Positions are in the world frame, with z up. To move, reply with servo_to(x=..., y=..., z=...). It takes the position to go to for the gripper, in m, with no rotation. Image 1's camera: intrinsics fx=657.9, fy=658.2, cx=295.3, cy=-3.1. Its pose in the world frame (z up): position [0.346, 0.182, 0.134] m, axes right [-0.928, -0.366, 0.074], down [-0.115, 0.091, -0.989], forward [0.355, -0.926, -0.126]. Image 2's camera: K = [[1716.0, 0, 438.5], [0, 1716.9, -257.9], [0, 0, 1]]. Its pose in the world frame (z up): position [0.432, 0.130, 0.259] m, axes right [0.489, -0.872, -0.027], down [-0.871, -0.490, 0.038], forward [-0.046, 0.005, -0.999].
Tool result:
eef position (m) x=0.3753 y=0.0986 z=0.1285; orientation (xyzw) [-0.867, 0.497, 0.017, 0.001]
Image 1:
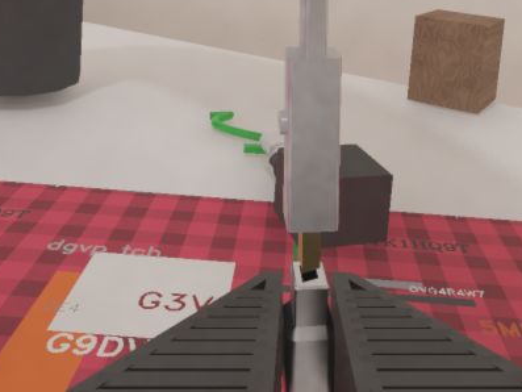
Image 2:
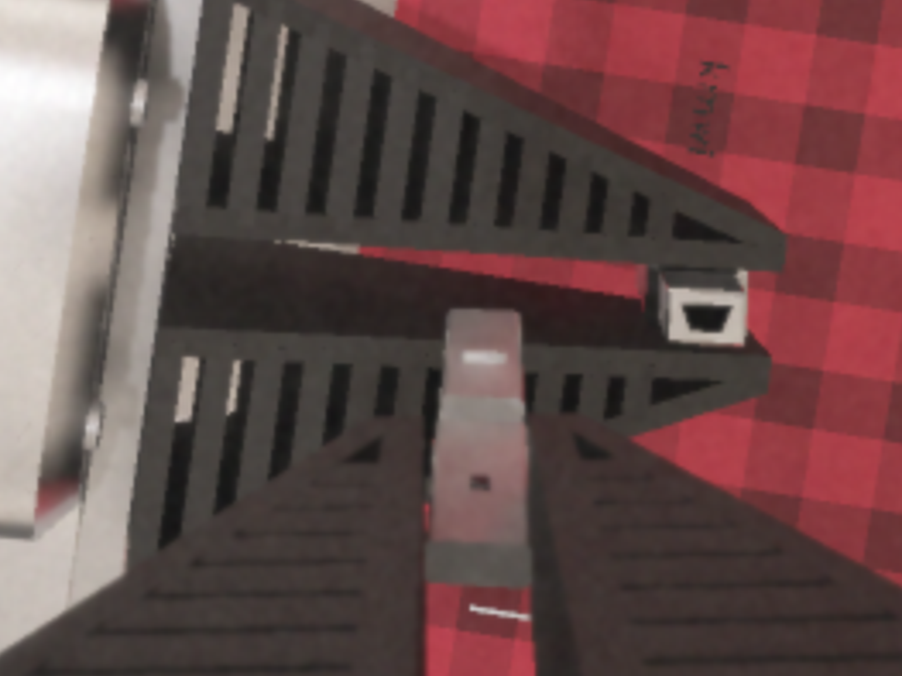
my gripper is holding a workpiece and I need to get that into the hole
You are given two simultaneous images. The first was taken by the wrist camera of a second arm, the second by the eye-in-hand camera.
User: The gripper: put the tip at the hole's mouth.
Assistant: servo_to(x=0.3831, y=0.0743, z=0.1123)
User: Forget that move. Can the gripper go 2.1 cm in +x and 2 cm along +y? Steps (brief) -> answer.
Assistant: Now at x=0.3753 y=0.0986 z=0.1285
Move by x=0.0210 y=0.0200 z=0.0000
x: 0.3753 + 0.0210 = 0.3963
y: 0.0986 + 0.0200 = 0.1186
z: 0.1285 + 0.0000 = 0.1285
=> servo_to(x=0.3963, y=0.1186, z=0.1285)
